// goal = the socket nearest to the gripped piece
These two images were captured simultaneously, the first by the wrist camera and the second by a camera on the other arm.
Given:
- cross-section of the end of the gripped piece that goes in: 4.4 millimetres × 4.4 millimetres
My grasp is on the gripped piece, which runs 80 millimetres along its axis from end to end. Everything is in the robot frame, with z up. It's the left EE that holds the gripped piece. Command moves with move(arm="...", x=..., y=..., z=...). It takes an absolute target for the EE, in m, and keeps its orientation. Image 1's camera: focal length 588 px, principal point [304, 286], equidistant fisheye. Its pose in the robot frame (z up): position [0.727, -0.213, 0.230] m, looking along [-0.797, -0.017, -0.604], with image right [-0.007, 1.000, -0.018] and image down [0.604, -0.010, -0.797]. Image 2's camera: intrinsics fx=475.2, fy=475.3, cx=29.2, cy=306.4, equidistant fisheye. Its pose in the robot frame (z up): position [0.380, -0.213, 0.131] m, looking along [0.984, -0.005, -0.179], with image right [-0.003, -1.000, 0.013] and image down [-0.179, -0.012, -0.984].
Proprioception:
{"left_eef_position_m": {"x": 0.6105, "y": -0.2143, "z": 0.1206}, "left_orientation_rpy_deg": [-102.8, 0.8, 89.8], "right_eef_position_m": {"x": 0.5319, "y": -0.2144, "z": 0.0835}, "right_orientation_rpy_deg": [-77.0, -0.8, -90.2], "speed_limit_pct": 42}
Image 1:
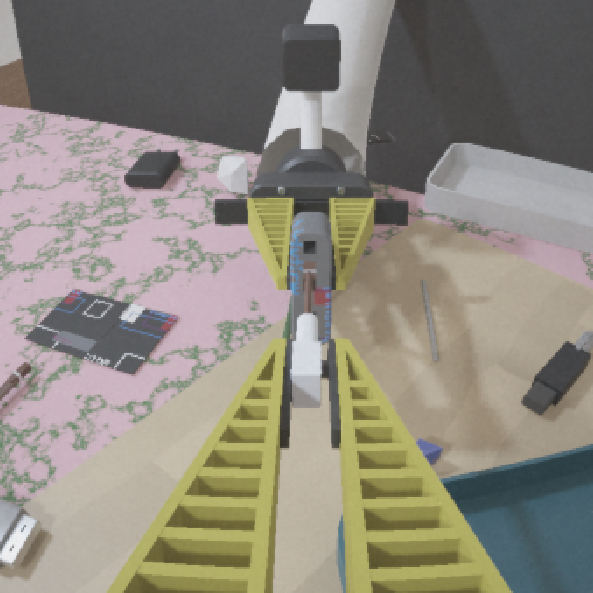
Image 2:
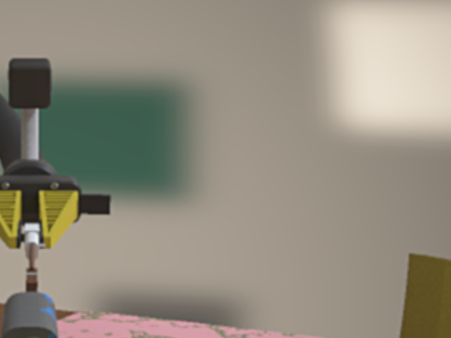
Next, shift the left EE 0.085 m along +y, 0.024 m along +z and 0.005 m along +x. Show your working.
Now at {"x": 0.6105, "y": -0.2143, "z": 0.1206}
Move by {"x": 0.0050, "y": 0.0850, "z": 0.0240}
x: 0.6105 + 0.0050 = 0.6155
y: -0.2143 + 0.0850 = -0.1293
z: 0.1206 + 0.0240 = 0.1446
Final answer: move(arm="left", x=0.6155, y=-0.1293, z=0.1446)
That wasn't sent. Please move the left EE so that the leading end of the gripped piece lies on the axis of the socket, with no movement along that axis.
move(arm="left", x=0.6105, y=-0.2143, z=0.1206)
